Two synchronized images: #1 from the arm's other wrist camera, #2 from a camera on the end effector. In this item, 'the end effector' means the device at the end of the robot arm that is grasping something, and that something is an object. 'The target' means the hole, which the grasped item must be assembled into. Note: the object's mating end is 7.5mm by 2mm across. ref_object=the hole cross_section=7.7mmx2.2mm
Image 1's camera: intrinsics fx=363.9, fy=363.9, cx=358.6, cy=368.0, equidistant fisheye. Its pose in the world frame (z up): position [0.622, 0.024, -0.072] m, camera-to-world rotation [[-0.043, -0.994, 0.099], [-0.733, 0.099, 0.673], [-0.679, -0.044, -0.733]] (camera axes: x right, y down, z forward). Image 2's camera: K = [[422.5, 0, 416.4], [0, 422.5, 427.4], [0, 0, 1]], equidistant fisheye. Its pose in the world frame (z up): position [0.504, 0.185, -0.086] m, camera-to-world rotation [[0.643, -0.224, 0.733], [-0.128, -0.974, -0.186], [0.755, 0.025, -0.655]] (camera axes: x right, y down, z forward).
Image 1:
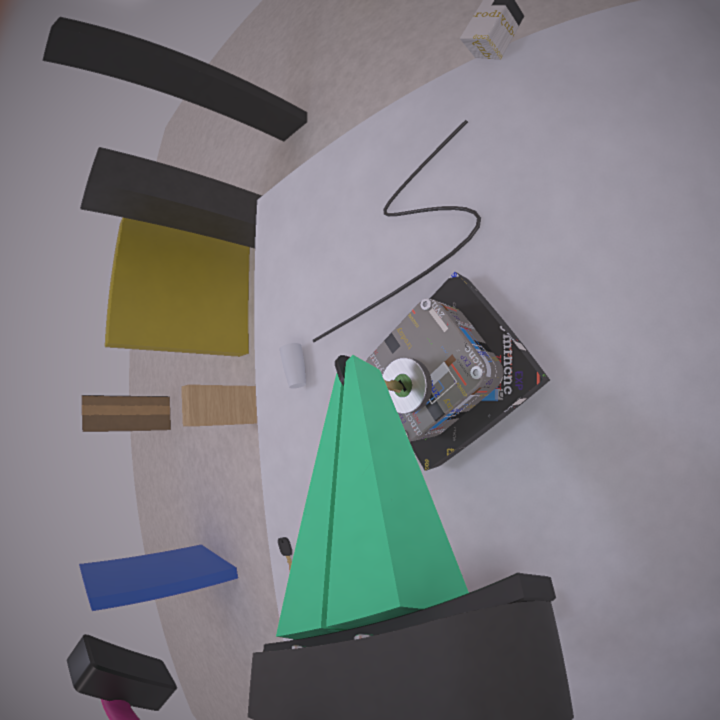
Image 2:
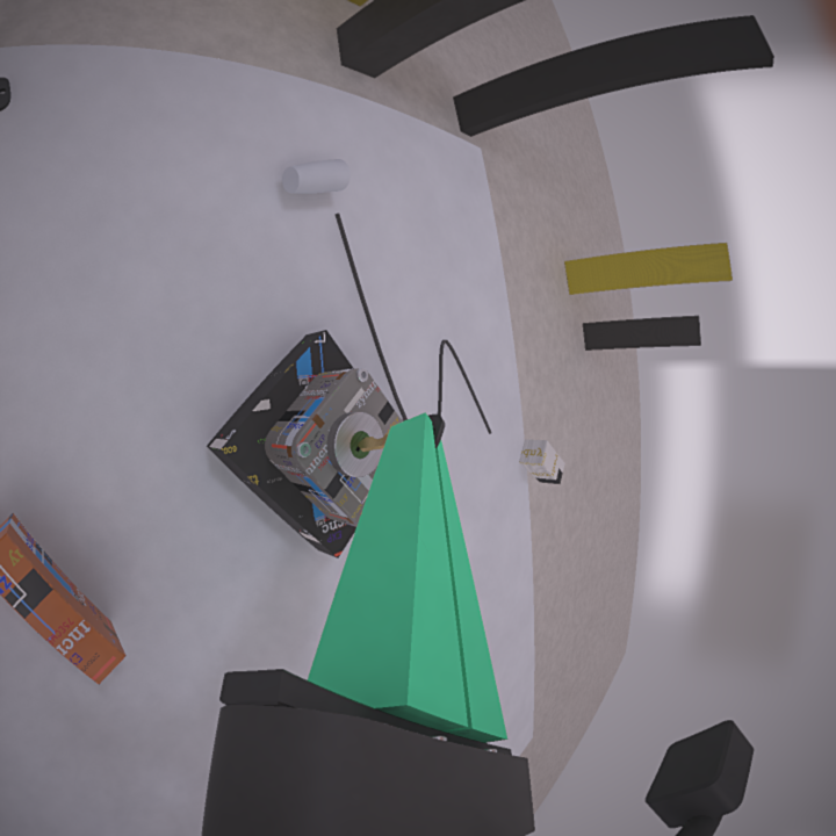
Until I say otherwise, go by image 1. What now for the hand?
Swing the object's back end 11 degrees toward the bottom of the picture and 8 degrees to the near side, pivoting on its tip. Move the object 1.1 mm toward the top of the picture. Then slide it straight in.
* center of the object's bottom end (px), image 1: (401, 387)
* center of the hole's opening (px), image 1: (402, 385)
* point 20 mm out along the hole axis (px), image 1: (379, 385)
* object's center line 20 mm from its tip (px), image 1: (375, 380)
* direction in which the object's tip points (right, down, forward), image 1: [0.76, 0.22, 0.61]
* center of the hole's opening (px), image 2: (360, 444)
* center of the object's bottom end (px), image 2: (359, 445)
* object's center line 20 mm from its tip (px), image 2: (394, 439)
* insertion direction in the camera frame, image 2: [-0.76, -0.03, 0.65]
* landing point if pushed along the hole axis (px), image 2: (359, 445)
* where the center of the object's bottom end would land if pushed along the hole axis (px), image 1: (402, 387)

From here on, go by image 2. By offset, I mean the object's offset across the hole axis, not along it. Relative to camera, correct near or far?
Far

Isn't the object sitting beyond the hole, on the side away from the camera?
No
